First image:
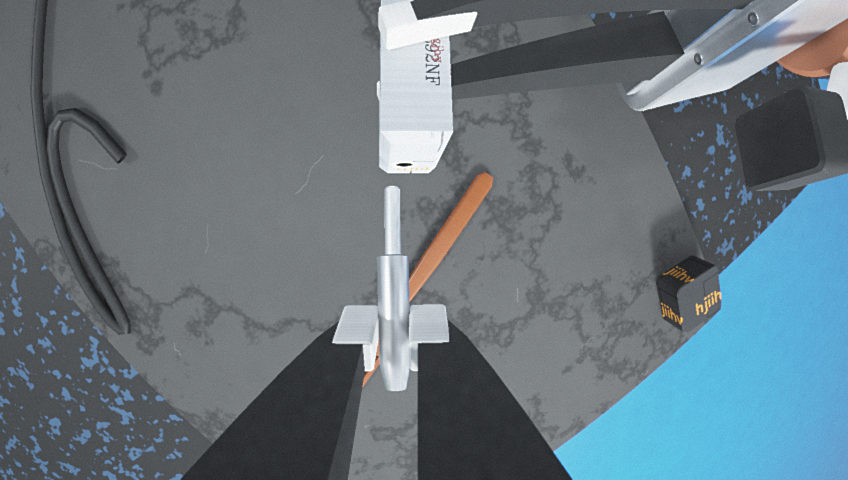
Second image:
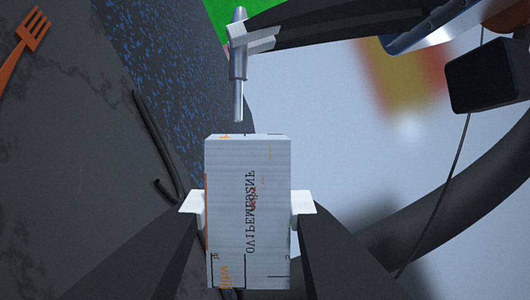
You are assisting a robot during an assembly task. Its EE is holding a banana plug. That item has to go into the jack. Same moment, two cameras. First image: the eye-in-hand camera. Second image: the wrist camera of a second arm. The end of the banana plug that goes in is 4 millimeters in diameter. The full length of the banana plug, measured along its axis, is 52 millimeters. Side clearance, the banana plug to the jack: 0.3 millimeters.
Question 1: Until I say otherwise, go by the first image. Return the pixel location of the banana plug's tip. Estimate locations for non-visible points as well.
[392, 187]

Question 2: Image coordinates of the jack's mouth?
[404, 164]

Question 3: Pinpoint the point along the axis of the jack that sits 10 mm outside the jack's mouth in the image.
[404, 202]

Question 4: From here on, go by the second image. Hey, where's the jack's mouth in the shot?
[237, 135]

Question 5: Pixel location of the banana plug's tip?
[237, 121]

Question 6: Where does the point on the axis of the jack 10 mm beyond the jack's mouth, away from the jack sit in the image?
[238, 110]

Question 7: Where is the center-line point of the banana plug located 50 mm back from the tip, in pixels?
[239, 12]

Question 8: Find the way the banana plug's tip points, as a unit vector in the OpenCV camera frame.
[0.00, 1.00, -0.06]

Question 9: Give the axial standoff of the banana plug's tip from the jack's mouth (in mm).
5.9 mm

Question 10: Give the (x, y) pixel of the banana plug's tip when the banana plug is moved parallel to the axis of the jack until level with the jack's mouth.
[237, 136]

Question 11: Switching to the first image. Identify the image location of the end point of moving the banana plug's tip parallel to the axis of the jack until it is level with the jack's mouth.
[391, 165]

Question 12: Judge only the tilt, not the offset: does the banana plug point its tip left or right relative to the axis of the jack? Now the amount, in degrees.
0.0°
